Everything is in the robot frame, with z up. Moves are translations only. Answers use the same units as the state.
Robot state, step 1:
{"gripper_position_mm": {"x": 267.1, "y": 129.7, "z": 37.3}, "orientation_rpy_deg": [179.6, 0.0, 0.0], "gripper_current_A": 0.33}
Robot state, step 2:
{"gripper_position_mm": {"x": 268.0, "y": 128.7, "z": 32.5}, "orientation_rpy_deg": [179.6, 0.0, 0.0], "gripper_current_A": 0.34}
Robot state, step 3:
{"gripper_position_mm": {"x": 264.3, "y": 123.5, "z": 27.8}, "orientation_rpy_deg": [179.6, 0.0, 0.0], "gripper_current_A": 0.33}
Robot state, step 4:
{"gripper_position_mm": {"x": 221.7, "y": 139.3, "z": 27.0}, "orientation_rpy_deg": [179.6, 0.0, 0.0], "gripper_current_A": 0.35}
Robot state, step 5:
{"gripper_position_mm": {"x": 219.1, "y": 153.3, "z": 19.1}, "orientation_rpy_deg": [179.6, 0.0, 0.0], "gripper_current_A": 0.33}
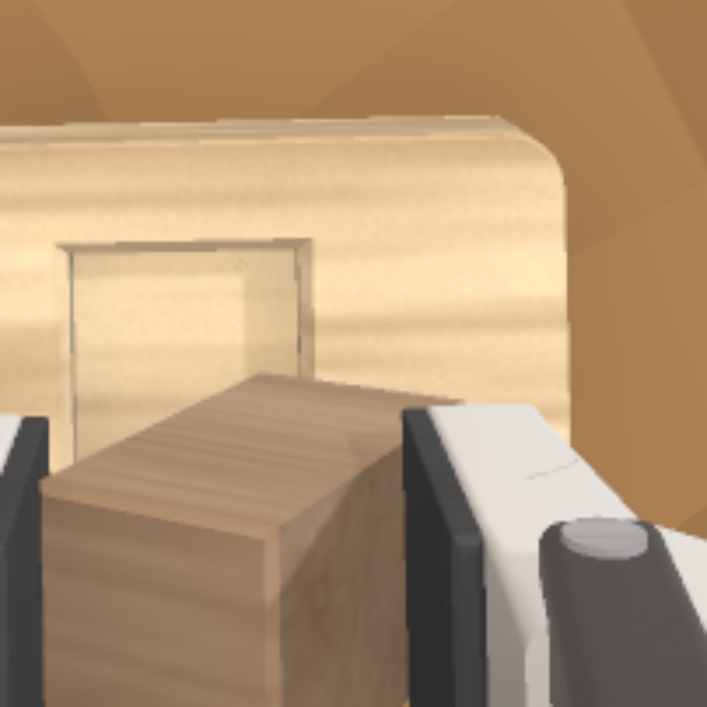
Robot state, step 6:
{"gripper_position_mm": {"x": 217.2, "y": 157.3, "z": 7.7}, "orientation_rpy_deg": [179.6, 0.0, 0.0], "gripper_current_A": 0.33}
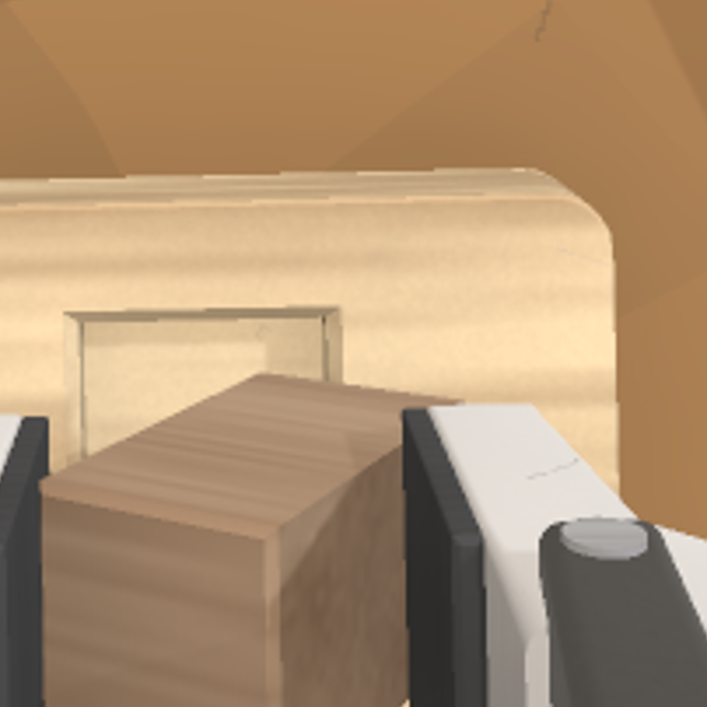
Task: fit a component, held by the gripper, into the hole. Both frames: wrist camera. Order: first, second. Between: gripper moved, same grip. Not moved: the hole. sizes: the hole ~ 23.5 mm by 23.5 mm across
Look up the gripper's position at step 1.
{"x": 267.1, "y": 129.7, "z": 37.3}
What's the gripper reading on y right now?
157.3
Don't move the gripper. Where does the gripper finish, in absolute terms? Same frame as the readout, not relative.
{"x": 217.2, "y": 157.3, "z": 7.7}
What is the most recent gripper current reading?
0.33 A
